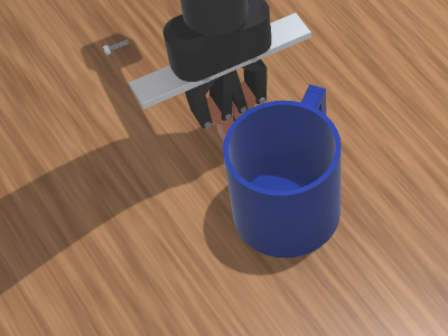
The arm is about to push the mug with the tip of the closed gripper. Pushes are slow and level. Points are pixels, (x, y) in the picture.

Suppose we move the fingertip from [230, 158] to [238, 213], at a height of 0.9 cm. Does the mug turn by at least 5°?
Yes
